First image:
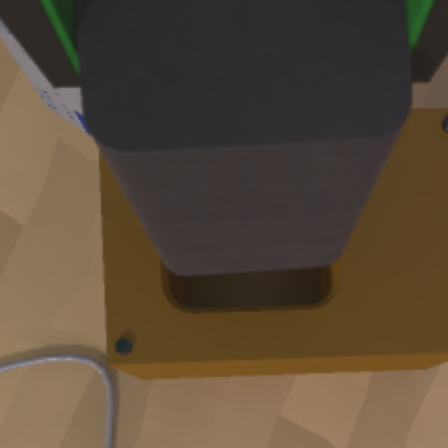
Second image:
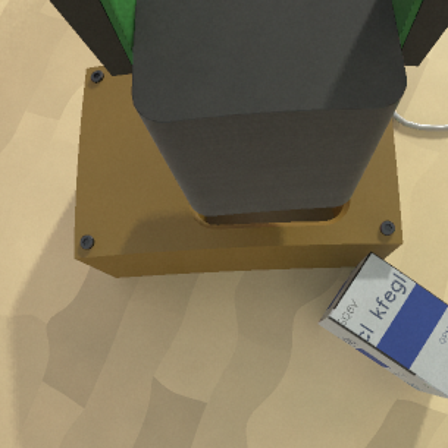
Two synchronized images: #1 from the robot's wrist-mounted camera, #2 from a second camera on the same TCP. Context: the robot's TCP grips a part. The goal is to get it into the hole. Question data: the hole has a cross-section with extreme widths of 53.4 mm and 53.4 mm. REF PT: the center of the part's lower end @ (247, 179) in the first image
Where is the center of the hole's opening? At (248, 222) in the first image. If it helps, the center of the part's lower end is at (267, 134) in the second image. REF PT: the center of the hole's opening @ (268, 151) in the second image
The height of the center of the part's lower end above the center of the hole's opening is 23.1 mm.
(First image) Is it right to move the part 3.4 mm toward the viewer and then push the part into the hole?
Not yet. Turn the part 2° clockwise, as seen from its upper end. Then make that move, and guide it straight in.
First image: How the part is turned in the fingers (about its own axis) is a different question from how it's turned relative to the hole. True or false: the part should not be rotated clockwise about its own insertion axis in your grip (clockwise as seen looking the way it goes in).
False
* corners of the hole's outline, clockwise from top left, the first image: (161, 140), (328, 137), (334, 302), (168, 307)
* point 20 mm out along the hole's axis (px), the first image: (247, 196)
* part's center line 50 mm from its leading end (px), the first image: (242, 59)
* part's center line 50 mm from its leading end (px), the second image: (264, 50)
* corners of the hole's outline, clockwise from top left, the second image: (195, 92), (337, 87), (346, 219), (194, 225)
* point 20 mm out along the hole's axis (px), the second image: (267, 129)
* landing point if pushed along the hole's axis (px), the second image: (267, 160)
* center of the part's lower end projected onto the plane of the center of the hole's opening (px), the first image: (249, 211)
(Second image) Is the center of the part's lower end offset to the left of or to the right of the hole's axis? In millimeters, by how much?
left, 0.2 mm
